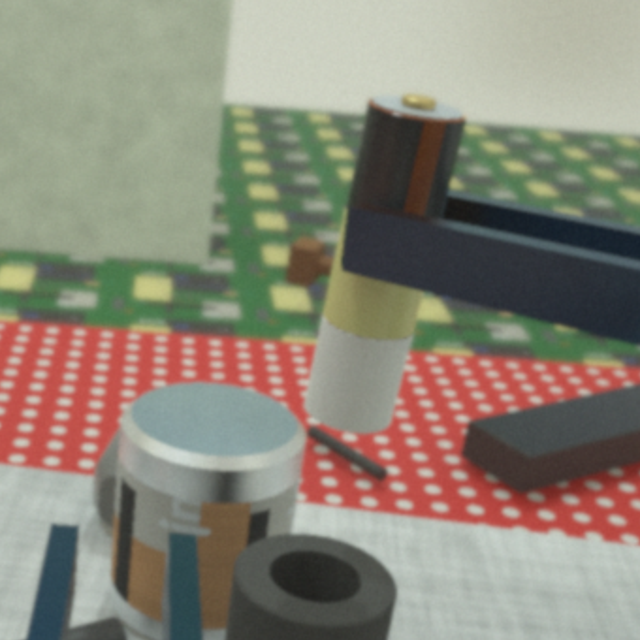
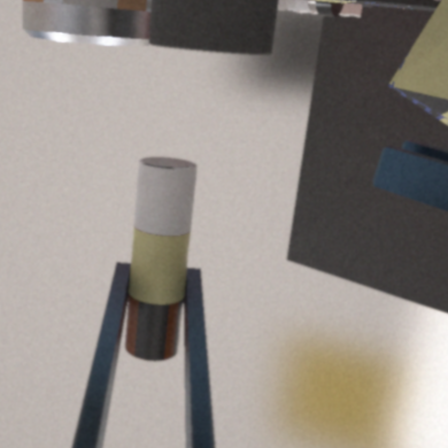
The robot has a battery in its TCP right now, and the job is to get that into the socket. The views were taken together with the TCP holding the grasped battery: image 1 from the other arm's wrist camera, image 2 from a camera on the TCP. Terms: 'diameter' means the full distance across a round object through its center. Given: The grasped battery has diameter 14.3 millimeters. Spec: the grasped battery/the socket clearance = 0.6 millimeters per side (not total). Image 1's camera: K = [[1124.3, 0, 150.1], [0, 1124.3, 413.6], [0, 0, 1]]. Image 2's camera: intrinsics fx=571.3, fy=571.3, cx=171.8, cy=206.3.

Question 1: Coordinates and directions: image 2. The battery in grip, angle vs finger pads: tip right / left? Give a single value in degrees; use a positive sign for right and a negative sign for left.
+1

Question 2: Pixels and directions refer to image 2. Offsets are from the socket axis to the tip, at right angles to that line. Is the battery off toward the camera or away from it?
away

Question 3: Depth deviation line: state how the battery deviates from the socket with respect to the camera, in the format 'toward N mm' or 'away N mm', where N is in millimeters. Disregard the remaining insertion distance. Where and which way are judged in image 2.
away 2 mm

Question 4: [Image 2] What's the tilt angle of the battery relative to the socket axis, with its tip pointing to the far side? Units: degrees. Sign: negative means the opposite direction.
+3

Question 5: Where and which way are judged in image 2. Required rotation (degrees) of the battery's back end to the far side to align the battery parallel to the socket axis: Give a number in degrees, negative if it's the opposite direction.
+3

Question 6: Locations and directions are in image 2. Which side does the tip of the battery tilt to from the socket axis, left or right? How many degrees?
0°
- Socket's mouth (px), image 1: [315, 575]
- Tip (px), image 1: [346, 413]
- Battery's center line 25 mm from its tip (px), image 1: [380, 270]
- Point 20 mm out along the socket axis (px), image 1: [332, 471]
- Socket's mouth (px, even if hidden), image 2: [209, 49]
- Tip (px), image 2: [168, 161]
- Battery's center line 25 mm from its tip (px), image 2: [159, 259]
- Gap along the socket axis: 27 mm
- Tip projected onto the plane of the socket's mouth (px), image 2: [177, 46]
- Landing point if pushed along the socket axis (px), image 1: [324, 552]

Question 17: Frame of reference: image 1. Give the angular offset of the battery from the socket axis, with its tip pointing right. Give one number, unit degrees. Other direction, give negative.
-3

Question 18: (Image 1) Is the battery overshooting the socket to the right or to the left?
right
